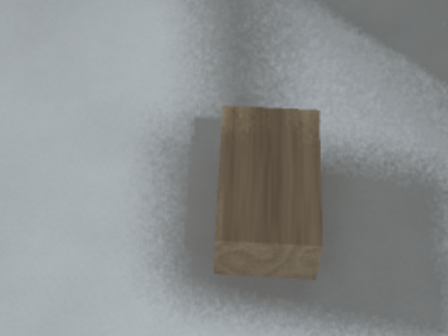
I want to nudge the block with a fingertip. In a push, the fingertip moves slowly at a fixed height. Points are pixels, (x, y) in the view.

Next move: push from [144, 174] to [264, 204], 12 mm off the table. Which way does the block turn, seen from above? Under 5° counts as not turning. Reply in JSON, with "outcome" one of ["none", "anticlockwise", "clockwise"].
{"outcome": "anticlockwise"}
